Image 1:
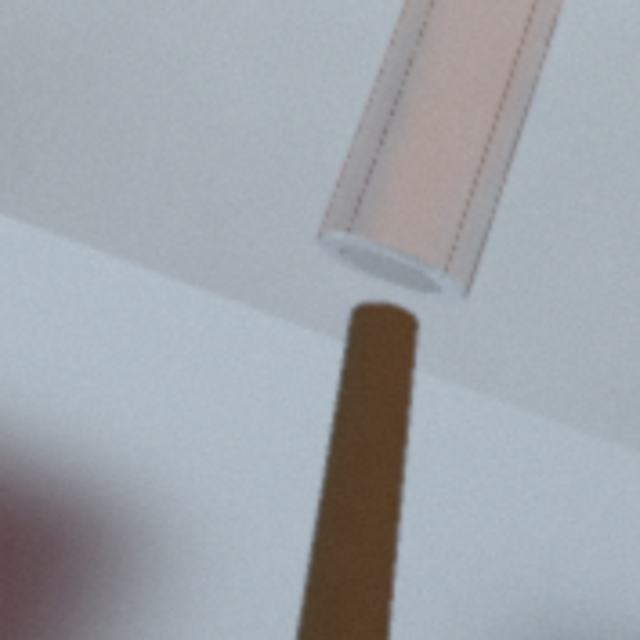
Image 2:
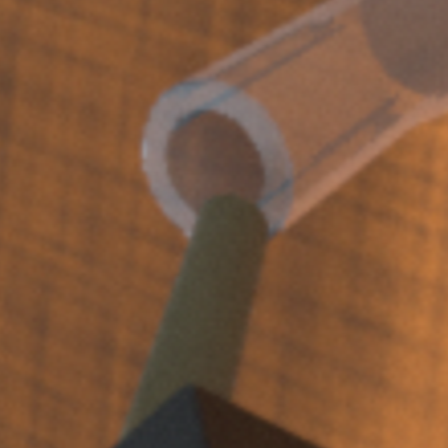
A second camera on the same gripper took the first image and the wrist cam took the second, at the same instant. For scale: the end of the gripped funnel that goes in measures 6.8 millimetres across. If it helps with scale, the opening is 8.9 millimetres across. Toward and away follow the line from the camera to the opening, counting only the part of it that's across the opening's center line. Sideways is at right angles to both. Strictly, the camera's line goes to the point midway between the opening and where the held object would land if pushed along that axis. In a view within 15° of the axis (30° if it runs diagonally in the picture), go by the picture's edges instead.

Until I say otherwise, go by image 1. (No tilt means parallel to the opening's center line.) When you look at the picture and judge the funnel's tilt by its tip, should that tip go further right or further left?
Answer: The tip should go further right.

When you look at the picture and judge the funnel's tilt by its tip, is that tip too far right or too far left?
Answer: The tip is too far left.

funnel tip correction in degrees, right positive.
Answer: 10

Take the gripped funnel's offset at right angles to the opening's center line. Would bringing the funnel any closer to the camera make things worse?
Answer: Yes

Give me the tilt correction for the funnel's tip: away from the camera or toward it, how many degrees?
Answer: Toward the camera, 19°

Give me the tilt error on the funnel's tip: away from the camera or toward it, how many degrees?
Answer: Away from the camera, 19°

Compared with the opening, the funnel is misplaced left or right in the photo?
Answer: Right

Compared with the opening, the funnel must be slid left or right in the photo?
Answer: Left

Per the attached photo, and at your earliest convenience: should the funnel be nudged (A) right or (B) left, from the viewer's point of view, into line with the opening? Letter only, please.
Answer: B
